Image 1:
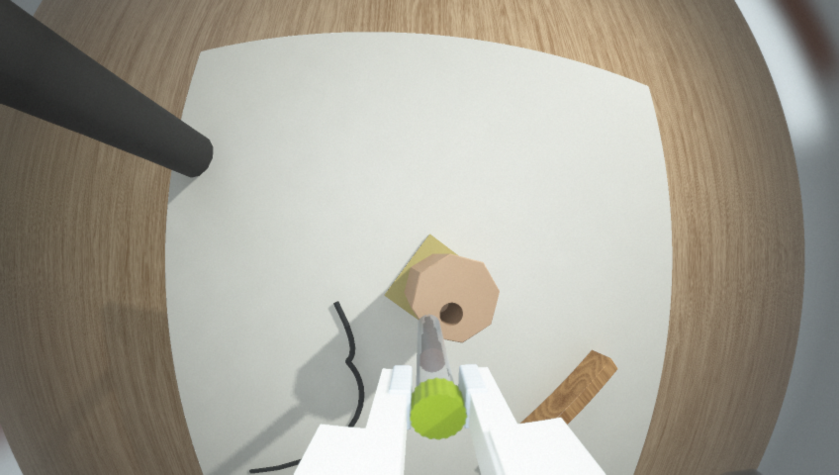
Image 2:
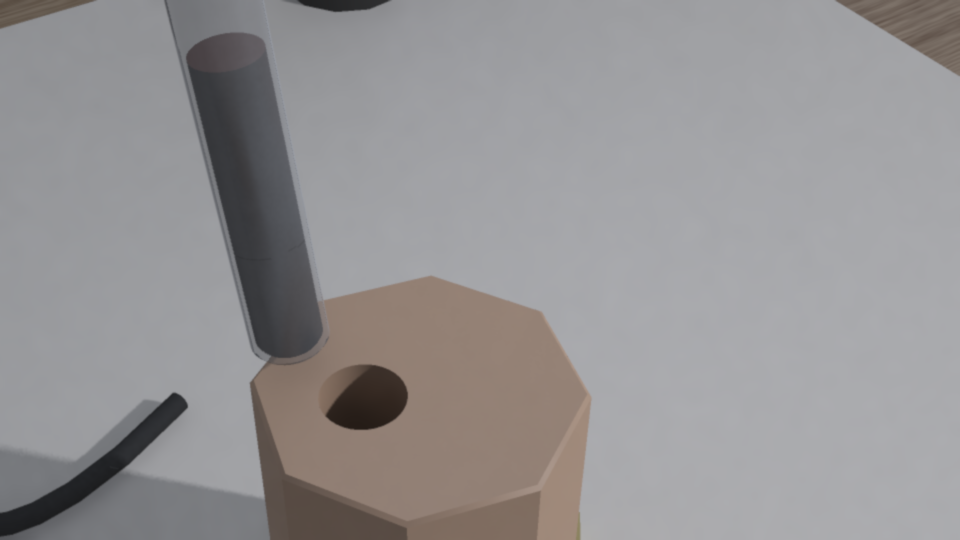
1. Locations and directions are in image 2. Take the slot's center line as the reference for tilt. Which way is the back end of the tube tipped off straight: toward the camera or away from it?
The back end is tipped away from the camera.
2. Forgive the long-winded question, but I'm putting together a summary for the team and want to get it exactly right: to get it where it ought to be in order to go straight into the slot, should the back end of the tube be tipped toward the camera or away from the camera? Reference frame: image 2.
Toward
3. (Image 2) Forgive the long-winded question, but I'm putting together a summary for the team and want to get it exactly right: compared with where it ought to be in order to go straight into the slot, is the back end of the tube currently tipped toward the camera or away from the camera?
Away
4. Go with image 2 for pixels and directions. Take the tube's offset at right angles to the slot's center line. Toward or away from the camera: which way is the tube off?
Away from the camera
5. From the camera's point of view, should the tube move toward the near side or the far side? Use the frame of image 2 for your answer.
Toward the near side.
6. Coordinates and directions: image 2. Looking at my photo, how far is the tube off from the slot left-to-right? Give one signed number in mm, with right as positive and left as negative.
-12.1 mm
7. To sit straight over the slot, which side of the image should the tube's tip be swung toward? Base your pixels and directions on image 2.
Left
